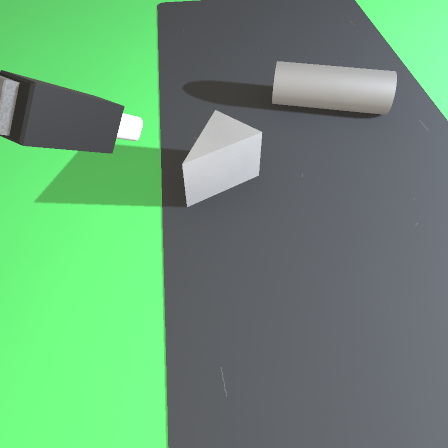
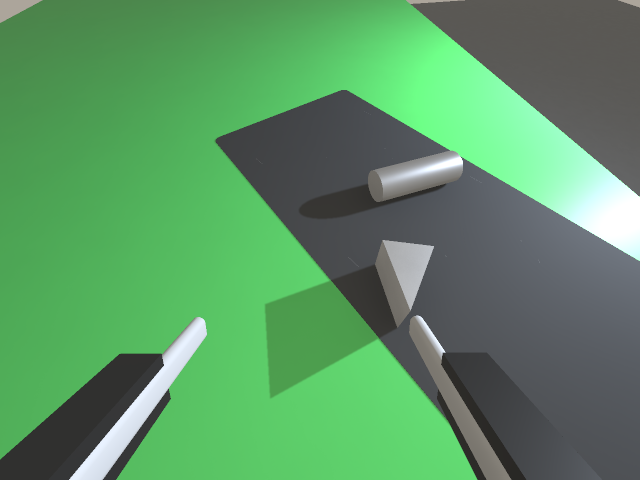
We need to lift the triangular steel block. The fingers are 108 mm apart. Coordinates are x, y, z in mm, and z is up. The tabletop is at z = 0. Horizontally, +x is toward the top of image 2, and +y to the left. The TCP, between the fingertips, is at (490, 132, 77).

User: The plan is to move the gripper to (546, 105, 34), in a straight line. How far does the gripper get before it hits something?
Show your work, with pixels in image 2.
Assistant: Path of the gripper's tip: (307, 325) to (345, 271)
Height above the table: 77 mm to 34 mm
After 58 mm, a finger hits the triangular steel block at (418, 288).
Answer: About 58 mm

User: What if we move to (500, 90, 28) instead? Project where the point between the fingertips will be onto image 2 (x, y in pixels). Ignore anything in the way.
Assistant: (370, 332)

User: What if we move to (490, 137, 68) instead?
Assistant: (299, 330)

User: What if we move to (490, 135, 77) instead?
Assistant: (300, 325)

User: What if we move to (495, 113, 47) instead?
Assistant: (339, 331)

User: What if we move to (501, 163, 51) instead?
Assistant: (263, 320)

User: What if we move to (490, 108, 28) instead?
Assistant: (346, 346)

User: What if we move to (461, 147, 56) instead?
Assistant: (280, 390)
